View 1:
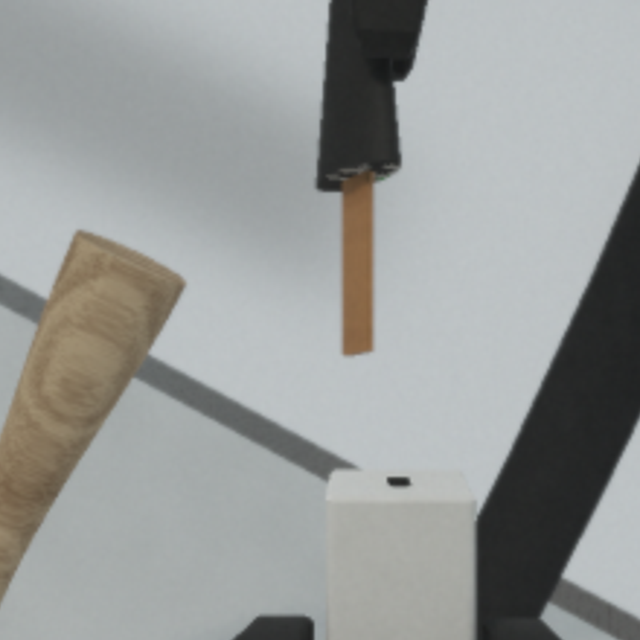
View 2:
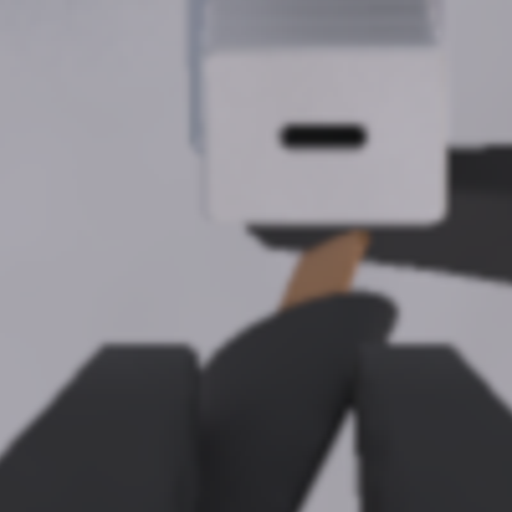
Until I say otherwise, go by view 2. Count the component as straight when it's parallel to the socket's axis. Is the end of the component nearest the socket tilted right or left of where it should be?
right

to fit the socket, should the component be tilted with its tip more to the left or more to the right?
left

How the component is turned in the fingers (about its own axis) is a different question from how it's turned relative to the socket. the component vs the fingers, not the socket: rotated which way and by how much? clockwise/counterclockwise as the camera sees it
counterclockwise, 29°

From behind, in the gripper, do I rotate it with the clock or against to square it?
with

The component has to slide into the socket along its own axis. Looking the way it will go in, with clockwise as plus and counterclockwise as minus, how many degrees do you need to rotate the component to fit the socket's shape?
+29°

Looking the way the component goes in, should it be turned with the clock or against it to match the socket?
With it

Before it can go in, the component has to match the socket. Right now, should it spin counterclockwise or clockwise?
clockwise

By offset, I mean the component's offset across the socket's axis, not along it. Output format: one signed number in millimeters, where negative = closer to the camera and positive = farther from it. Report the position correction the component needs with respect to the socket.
-3.8

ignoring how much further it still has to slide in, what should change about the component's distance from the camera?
make it closer

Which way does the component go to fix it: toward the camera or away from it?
Toward the camera, 3.8 mm.
